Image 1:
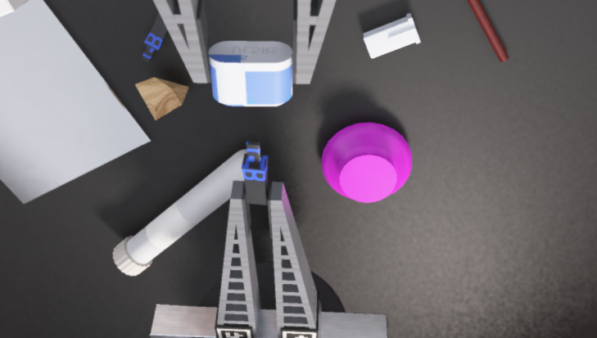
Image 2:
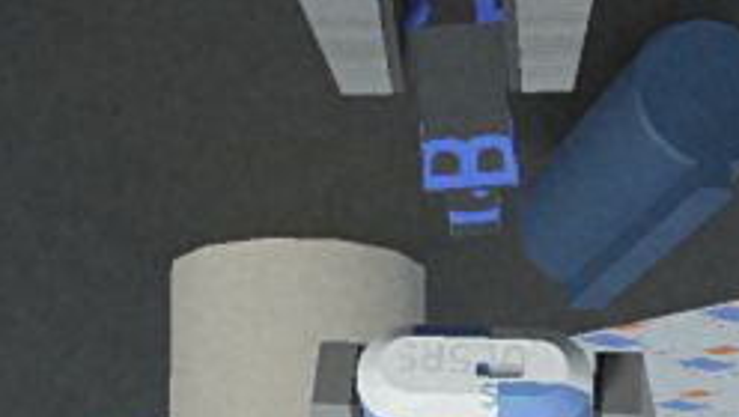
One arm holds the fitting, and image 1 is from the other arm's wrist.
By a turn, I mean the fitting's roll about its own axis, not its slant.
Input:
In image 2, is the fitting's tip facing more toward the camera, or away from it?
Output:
away
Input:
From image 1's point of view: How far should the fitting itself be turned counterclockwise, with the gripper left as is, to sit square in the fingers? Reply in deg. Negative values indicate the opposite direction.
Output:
5
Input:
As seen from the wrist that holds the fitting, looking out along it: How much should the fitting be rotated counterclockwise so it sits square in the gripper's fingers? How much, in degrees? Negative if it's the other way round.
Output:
-5
